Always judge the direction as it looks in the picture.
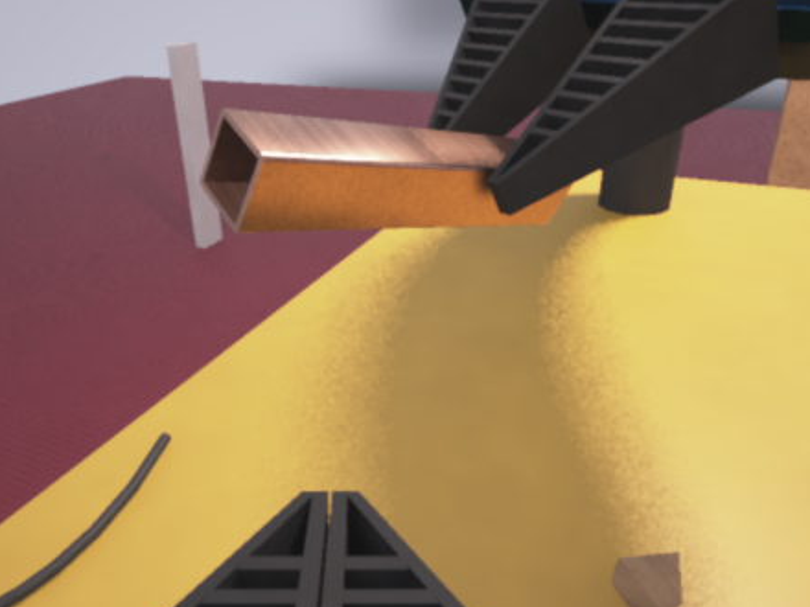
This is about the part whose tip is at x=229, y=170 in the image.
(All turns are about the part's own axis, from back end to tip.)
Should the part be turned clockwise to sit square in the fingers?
No

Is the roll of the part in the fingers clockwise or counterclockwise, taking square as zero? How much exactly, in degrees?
Clockwise, 22°
